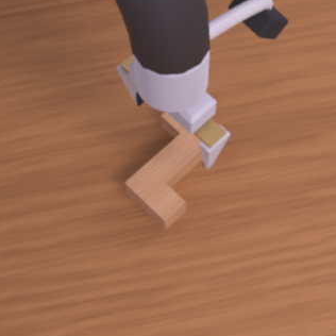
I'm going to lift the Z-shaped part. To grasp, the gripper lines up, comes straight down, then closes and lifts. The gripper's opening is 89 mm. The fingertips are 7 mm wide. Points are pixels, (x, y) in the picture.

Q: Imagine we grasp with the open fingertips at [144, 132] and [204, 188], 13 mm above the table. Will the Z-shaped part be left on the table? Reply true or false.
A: false
